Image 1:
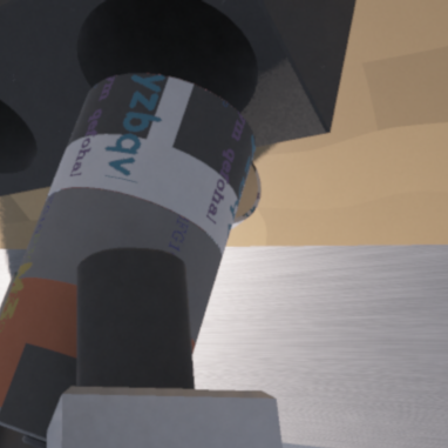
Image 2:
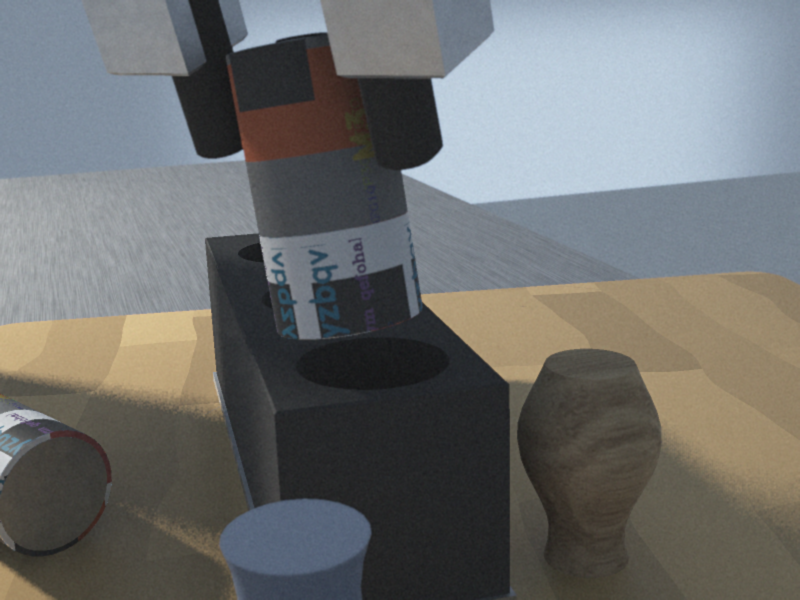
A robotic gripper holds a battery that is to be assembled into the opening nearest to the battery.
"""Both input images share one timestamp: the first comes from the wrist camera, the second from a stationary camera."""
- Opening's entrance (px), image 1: [164, 69]
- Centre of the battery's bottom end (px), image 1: [168, 129]
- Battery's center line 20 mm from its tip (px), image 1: [135, 223]
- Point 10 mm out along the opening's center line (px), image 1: [150, 108]
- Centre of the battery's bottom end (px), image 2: [350, 320]
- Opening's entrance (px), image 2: [372, 361]
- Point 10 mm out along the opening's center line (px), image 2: [371, 320]
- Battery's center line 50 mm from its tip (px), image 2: [311, 94]
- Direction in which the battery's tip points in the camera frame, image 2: [0.16, 0.97, 0.20]
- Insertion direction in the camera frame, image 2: [0.03, 0.96, 0.28]
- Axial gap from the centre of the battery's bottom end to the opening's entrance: 10.9 mm
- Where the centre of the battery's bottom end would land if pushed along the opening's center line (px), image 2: [352, 366]
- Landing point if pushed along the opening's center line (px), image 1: [182, 86]
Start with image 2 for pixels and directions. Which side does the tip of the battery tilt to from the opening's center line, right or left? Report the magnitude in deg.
Right, 7°
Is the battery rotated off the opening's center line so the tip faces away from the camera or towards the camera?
Towards
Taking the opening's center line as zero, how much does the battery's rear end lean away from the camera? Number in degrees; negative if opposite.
5
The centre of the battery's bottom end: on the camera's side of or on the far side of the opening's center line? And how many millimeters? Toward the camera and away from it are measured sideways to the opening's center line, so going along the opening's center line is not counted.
Camera's side, 2.3 mm
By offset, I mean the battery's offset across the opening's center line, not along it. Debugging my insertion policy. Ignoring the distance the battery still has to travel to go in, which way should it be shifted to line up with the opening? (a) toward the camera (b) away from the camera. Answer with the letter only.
b
